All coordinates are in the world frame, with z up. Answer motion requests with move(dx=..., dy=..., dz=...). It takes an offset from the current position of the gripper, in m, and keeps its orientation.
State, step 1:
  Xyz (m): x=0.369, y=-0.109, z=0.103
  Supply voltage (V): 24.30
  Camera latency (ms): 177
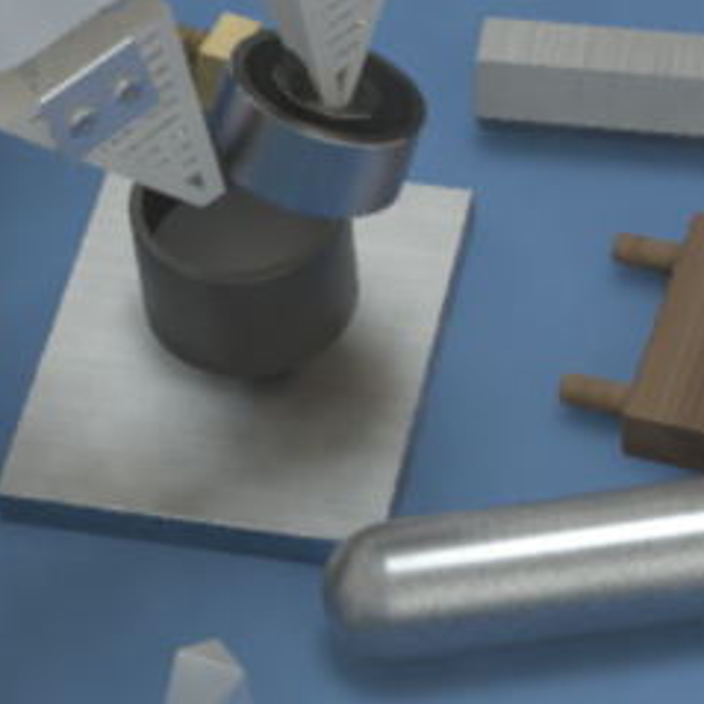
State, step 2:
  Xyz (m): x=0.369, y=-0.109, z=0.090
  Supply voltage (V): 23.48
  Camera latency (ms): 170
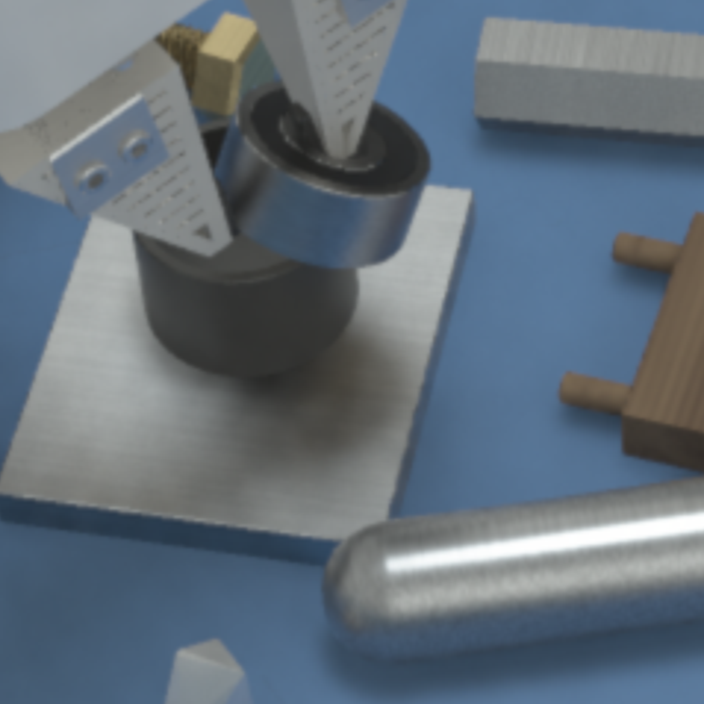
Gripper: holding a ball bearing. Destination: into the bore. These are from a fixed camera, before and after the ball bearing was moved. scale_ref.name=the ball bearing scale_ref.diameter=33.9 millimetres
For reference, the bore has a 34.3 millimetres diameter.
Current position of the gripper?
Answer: x=0.369, y=-0.109, z=0.090

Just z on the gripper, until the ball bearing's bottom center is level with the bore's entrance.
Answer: move(dx=0.000, dy=0.000, dz=-0.019)
